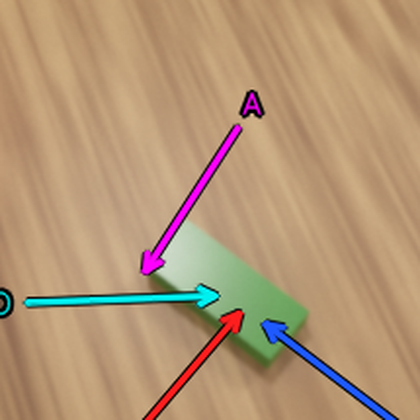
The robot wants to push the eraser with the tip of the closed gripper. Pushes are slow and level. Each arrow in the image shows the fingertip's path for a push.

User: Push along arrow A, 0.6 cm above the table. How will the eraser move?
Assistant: It slides, and turns counterclockwise by about 40° (seen from above).
